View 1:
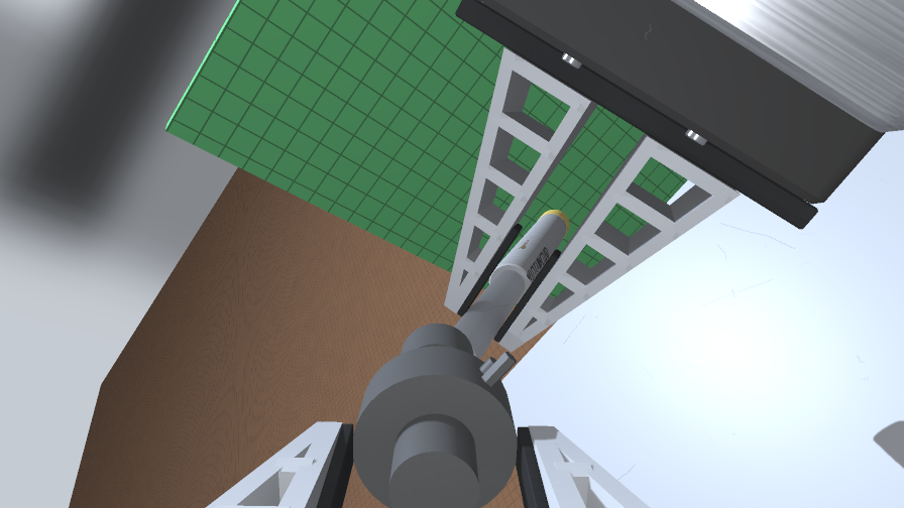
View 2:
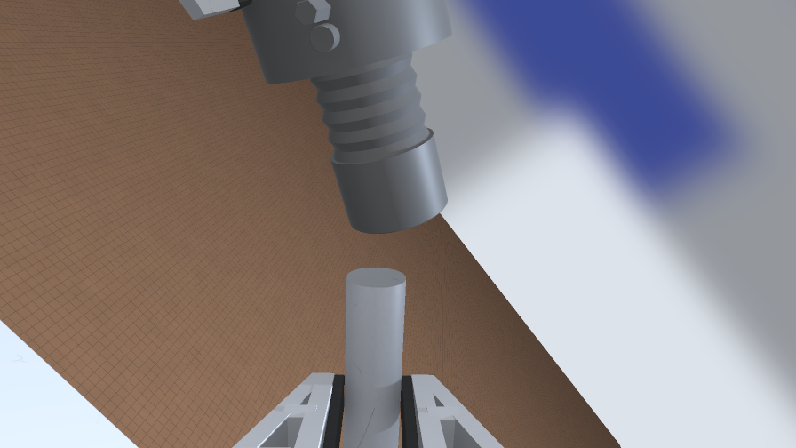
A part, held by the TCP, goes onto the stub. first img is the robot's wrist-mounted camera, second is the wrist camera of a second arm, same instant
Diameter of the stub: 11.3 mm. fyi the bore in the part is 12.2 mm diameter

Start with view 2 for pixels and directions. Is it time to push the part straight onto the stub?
Not yet. Tilt the part's rear end 16 degrees right and 11 degrees farther from the camera, pivoting on its leading end. Move the part 4 mm left and 6 mm farther from the camera. Then guide it straight on.

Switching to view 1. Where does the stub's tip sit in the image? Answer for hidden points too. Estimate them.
(456, 357)

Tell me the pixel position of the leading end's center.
(437, 356)

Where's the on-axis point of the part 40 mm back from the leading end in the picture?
(434, 457)

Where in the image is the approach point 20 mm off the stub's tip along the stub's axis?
(429, 392)

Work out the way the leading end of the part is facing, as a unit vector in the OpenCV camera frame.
[-0.01, -0.25, 0.97]

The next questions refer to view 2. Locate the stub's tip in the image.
(376, 276)

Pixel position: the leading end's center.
(398, 210)

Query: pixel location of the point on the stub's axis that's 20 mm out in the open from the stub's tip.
(379, 172)

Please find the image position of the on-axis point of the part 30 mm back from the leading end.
(351, 30)

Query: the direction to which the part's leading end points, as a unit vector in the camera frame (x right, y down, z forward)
[0.23, 0.89, 0.40]

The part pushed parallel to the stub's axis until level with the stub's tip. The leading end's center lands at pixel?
(395, 288)

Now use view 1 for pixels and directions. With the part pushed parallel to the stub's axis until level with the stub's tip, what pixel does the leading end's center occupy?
(455, 334)
